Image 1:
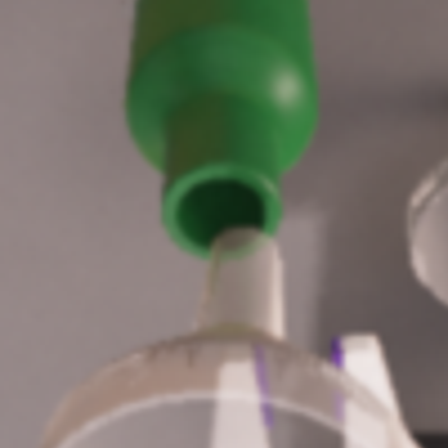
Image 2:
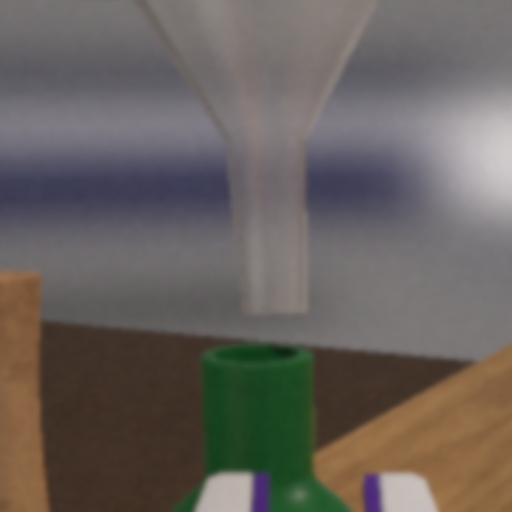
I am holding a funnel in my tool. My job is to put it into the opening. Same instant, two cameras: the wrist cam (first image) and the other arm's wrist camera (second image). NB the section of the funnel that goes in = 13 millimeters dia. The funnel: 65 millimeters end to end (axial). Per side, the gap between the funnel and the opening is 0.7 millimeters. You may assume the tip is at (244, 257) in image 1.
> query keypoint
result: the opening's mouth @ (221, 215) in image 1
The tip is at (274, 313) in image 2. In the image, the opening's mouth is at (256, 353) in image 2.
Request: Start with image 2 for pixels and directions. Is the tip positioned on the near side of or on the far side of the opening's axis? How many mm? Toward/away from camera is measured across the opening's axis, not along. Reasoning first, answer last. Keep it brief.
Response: Image 2: tip at (274, 313), opening at (256, 353)
Image 1: tip at (244, 257), opening at (221, 215)
Let g be the gap along the axis, d the offset away from image 2's camera, and s the offset to the right in image 2
s ≈ 3.1 mm
In image 2 it looks 6.4 mm out along the axis: 0.98 g + 0.2 d = 6.4
In image 1 it looks 6.4 mm out along the axis: 0.59 g - 0.79 d - 0.13 s = 6.4
Solving: g = 7.2 mm, d = -3.2 mm
Answer: near side, 3.2 mm
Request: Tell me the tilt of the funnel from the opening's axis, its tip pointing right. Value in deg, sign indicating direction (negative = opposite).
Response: +2
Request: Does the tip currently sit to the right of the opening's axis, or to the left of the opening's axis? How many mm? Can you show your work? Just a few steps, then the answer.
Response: Tip at (274, 313), opening at (256, 353)
Gap along the axis ≈ 7.2 mm
Pushed straight in, it lands at (275, 357)
Its miss has a component of 18.9 px right
Scale that way ≈ 6.02 px/mm
Offset = 18.9 / 6.02 = 3.1 mm
Answer: right, 3.1 mm
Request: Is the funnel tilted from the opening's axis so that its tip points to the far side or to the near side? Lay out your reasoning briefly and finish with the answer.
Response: If it were straight, the funnel would be seen about 81° from end-on
It's seen about 89° from end-on
Its rear end leans 89 - 81 = 8° to the far side, so its tip points to the near side
Answer: near side
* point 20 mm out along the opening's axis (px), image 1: (220, 298)
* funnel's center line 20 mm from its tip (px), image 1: (238, 329)
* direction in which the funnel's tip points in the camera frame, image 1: [0.05, -0.57, 0.82]
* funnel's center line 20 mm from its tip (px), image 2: (268, 190)
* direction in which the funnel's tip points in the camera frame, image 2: [0.05, 1.00, 0.08]
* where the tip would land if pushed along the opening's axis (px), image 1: (244, 229)
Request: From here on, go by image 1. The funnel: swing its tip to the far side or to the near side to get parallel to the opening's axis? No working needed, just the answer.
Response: near side
